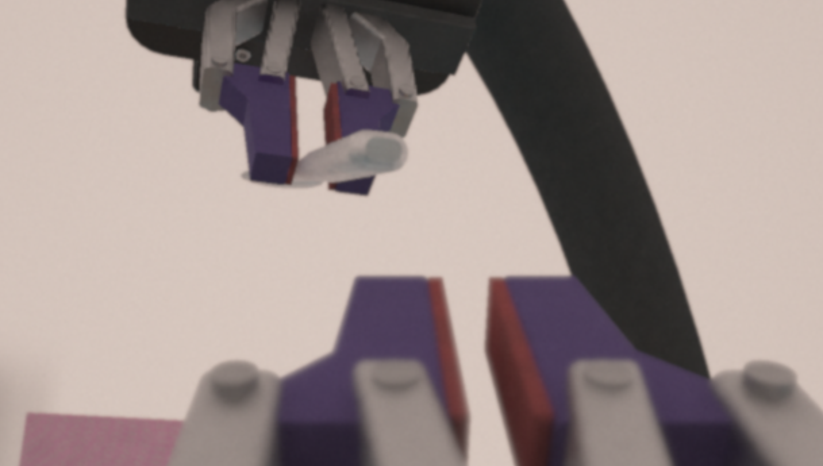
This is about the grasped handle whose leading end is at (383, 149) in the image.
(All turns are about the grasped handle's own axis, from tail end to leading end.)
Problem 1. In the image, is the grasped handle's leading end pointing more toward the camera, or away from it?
Toward
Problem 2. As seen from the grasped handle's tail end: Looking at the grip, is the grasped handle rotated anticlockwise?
No
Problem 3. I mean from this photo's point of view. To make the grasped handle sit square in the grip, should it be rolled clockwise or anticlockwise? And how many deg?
Clockwise, 2°
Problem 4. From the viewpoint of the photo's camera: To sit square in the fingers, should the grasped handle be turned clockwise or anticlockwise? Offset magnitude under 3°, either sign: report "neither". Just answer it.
neither
